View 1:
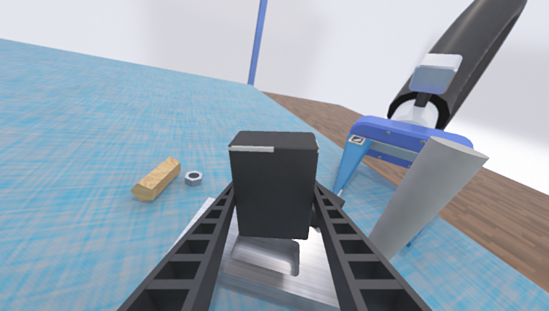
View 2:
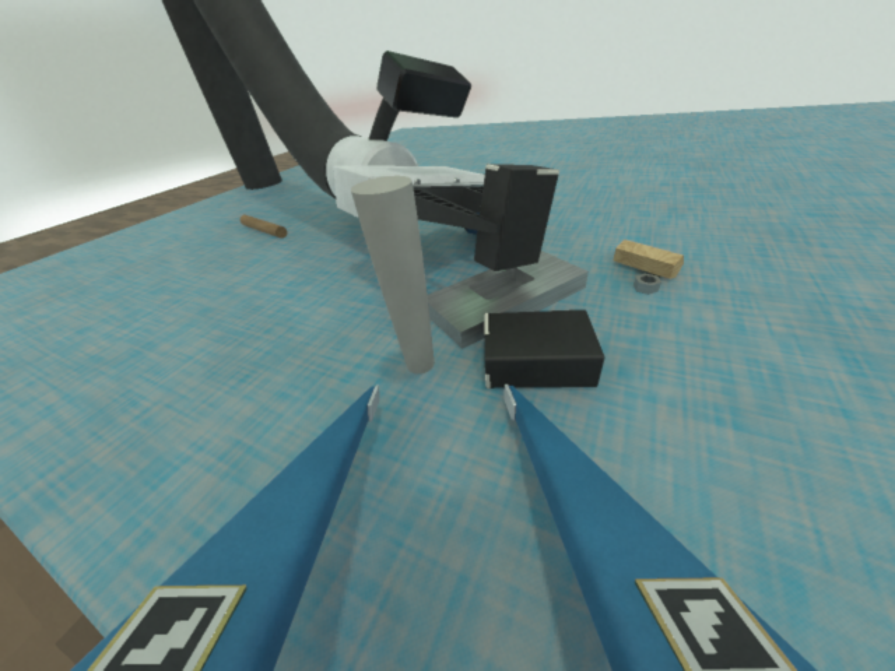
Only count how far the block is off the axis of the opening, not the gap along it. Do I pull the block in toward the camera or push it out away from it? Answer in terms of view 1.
Pull it in toward the camera, 4.3 mm.
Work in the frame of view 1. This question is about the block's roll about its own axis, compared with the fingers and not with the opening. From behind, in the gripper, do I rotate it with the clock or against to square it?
against
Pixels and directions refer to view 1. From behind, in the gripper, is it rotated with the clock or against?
with
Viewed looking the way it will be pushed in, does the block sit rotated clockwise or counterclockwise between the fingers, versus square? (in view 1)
clockwise
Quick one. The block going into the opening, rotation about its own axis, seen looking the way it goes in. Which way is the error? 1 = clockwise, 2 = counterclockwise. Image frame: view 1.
2
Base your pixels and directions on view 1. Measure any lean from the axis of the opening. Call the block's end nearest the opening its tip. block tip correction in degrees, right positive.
-13
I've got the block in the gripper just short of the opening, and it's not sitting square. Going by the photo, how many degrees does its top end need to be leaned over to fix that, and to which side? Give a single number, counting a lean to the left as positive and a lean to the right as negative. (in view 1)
-13°
